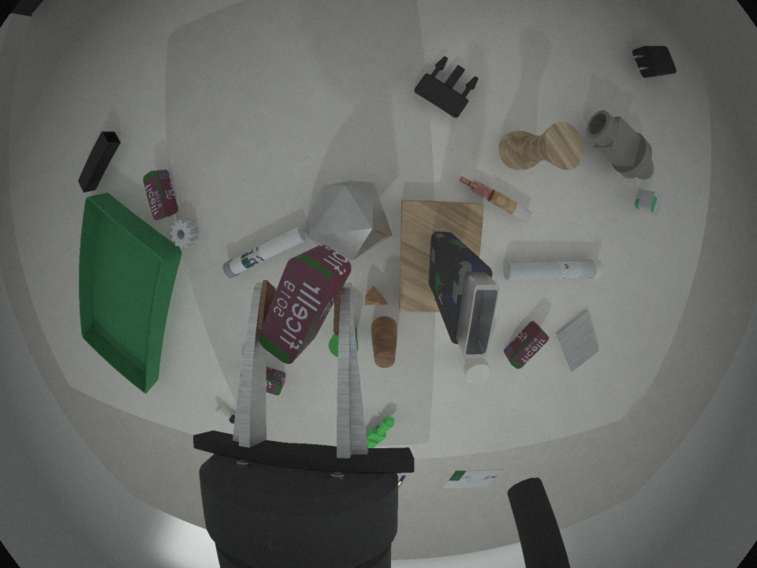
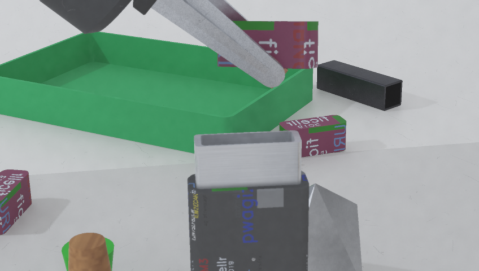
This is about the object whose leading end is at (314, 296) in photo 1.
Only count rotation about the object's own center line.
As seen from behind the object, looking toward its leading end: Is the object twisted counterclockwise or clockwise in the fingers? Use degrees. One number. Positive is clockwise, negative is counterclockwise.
30
